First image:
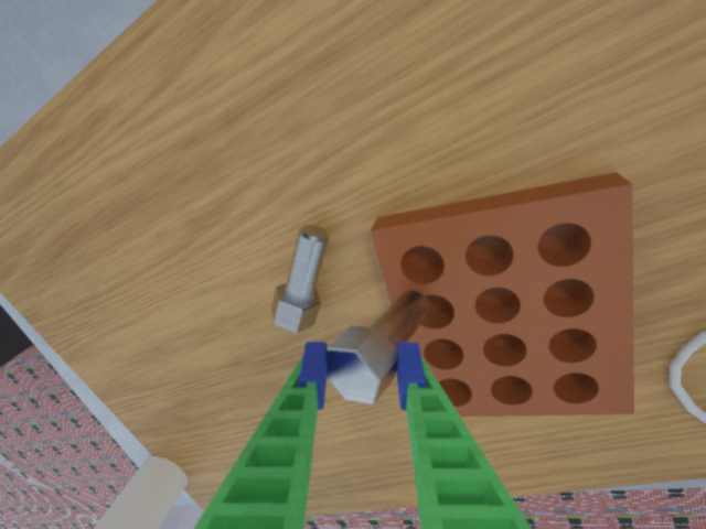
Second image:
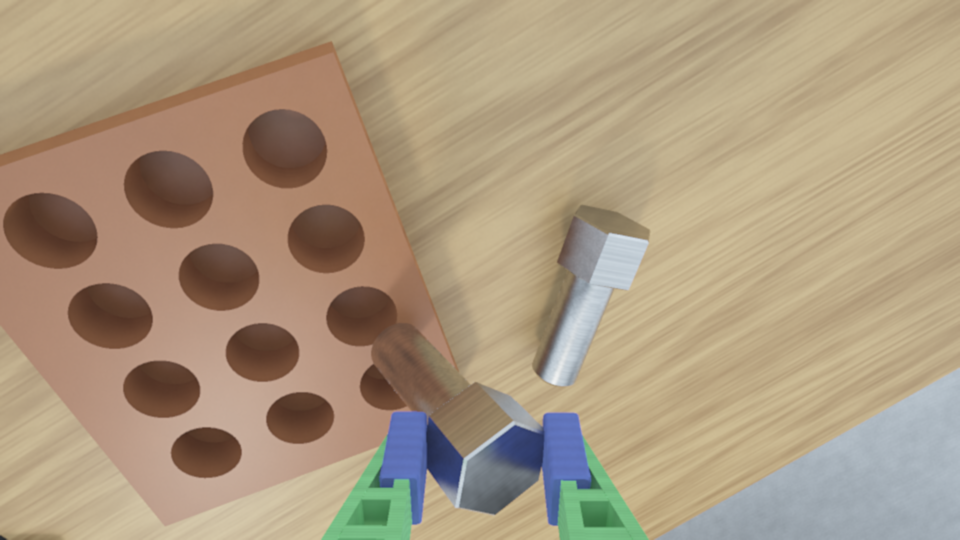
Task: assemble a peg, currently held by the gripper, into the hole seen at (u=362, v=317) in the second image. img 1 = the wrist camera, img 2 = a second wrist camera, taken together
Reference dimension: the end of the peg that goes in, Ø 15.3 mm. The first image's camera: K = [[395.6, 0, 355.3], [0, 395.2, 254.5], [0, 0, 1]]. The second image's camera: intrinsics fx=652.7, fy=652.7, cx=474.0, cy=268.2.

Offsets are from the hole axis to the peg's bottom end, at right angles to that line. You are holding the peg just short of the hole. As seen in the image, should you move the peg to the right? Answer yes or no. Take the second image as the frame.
No
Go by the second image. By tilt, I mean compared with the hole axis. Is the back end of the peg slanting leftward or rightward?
It slants rightward.
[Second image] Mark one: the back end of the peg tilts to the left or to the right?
right
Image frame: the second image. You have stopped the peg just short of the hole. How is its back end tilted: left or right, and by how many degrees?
Right, 19°
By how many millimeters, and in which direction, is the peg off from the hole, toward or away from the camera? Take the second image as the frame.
7 mm away from the camera
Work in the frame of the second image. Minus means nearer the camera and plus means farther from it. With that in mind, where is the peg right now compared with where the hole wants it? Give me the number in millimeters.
+7 mm
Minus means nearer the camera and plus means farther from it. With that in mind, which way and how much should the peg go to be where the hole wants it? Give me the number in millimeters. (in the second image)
-7 mm
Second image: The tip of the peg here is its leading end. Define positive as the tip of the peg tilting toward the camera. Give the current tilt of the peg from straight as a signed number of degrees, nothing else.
2
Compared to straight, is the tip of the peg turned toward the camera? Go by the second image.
Yes
